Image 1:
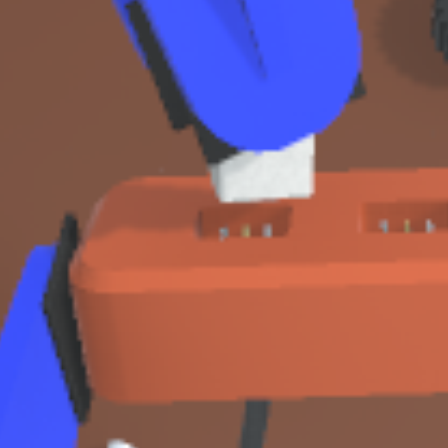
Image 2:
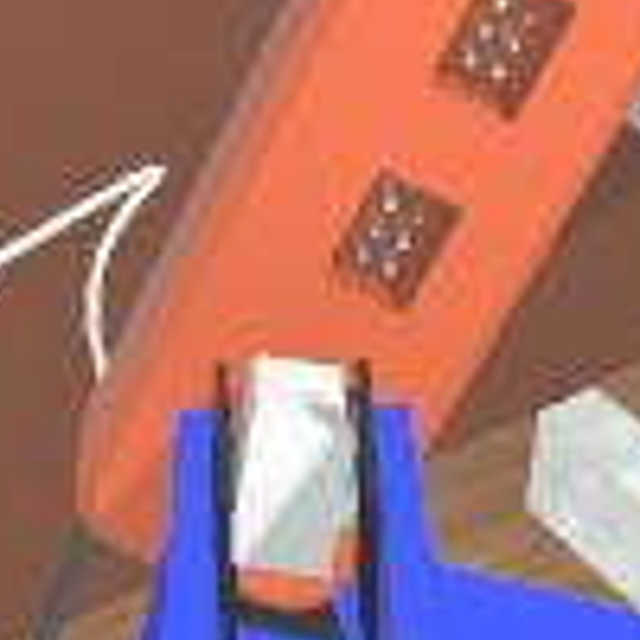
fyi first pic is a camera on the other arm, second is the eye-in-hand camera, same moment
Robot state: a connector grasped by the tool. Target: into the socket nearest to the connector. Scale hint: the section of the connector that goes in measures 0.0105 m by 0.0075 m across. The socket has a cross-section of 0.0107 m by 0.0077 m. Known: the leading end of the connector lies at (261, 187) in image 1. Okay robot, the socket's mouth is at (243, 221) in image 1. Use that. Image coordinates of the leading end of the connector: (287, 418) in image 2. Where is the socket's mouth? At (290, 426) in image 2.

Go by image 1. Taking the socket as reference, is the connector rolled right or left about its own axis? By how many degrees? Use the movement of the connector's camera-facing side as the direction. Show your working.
Across its leading end, its midline runs from (214, 191) to (306, 184)
Matched to the socket, that would run from (214, 185) to (307, 189)
So it's rolled about 16° right
=> Right, 16°

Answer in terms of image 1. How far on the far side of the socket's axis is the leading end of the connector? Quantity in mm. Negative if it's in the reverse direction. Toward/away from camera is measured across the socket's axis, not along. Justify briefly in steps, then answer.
Image 1: leading end at (261, 187), socket at (243, 221)
Image 2: leading end at (287, 418), socket at (290, 426)
Let g be the gap along the axis, d the offset away from image 1's camera, and s the offset to the right in image 1
s ≈ 2.4 mm
In image 1 it looks 3.6 mm out along the axis: 0.89 g + 0.45 d = 3.6
In image 2 it looks -0.3 mm across the axis (right is positive): -0.94 d + 0.35 s = -0.3
Solving: g = 3.4 mm, d = 1.2 mm
=> 1.2

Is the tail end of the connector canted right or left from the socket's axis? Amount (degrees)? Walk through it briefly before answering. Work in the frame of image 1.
Leading end at (261, 187)
10 mm back along its center line: (260, 103)
If it were straight, that would be at (252, 104)
The difference has a component of 7.7 px right
At about 9.23 px/mm, that's 7.7 / 9.23 = 0.8 mm
Its tail end leans asin(0.8 / 10) = 5° that way, so its leading end points left
=> Right, 5°

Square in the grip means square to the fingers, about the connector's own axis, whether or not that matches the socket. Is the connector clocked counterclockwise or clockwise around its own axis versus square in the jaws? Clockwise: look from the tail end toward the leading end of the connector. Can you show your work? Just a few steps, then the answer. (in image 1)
Across its leading end, its midline runs from (214, 191) to (306, 184)
Square in the fingers, that would run from (217, 194) to (303, 180)
So it's rolled about 11° clockwise
=> Clockwise

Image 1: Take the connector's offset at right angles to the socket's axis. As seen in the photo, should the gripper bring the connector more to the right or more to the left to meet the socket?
It should bring it more to the left.
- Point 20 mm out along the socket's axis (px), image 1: (225, 52)
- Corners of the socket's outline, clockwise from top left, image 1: (200, 207), (293, 204), (288, 236), (191, 239)
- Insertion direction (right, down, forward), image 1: [0.02, 0.85, 0.52]
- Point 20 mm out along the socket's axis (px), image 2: (295, 549)
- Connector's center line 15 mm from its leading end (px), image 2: (290, 494)
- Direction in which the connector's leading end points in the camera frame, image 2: [-0.03, -0.43, 0.90]
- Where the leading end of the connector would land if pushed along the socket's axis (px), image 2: (286, 399)
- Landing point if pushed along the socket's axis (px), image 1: (263, 214)
